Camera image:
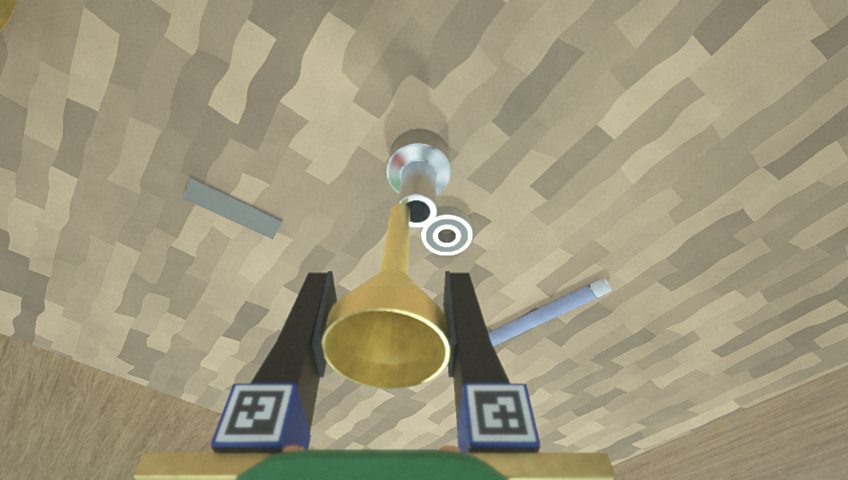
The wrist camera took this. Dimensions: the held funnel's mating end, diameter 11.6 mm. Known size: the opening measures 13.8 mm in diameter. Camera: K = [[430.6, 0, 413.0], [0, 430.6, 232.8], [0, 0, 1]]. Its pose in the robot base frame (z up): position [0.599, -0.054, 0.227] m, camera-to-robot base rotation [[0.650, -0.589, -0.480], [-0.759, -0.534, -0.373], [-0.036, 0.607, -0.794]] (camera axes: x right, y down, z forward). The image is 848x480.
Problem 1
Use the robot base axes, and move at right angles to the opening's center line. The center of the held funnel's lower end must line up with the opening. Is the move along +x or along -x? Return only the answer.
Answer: +x

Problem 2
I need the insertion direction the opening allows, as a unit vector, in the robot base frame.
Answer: [0.00, 0.00, -1.00]

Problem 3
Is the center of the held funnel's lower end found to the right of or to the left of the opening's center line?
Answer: left

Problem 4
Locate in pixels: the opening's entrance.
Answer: (416, 211)

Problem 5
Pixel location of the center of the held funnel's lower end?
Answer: (400, 211)

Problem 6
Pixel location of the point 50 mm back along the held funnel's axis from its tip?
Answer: (392, 284)

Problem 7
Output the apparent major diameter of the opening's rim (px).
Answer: 29 px

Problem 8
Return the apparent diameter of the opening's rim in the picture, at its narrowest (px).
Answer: 23 px

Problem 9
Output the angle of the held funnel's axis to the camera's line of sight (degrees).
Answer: 35°

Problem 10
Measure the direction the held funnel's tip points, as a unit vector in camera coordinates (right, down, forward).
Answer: [0.04, -0.61, 0.79]

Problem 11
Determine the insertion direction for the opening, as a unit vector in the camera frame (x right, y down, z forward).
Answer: [0.04, -0.61, 0.79]

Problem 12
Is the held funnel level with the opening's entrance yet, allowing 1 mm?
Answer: yes

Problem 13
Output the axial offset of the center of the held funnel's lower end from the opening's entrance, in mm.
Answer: 0 mm

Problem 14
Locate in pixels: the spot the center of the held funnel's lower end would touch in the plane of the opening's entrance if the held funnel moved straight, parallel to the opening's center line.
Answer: (400, 211)

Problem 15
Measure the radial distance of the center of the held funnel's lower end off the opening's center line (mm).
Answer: 8 mm
